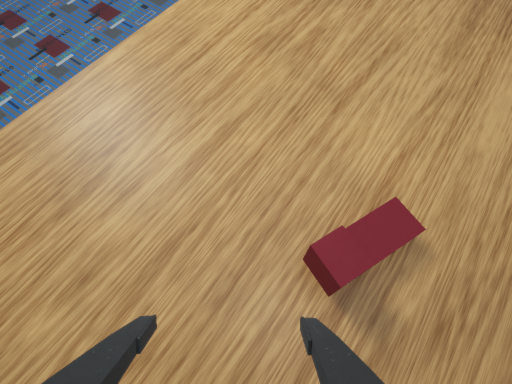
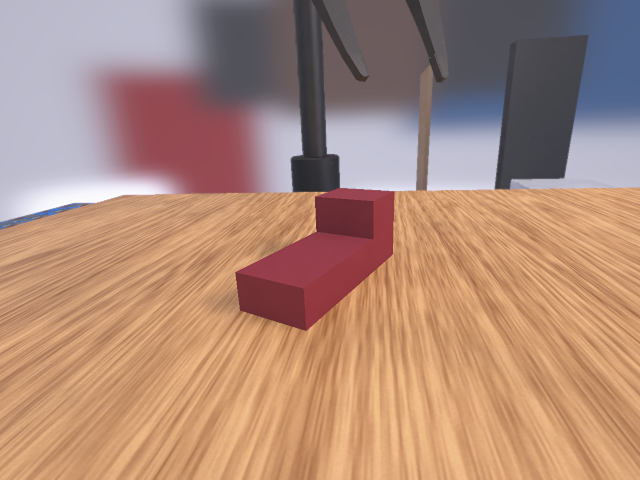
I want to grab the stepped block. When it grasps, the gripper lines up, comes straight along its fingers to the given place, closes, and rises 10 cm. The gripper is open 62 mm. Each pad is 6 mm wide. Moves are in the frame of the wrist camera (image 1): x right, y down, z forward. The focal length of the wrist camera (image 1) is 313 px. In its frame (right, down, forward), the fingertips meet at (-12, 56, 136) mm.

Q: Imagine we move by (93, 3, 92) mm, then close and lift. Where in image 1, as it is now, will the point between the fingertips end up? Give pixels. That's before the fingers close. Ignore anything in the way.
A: (367, 273)

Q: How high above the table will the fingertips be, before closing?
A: 20 mm

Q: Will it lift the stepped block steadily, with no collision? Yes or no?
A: No

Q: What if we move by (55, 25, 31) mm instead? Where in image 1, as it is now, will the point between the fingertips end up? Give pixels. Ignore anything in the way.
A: (337, 344)

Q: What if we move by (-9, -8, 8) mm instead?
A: (210, 297)

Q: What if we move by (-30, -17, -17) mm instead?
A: (145, 294)

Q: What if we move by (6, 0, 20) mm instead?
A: (243, 305)

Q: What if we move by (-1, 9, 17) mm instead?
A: (229, 326)

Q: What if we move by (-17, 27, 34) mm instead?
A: (203, 346)
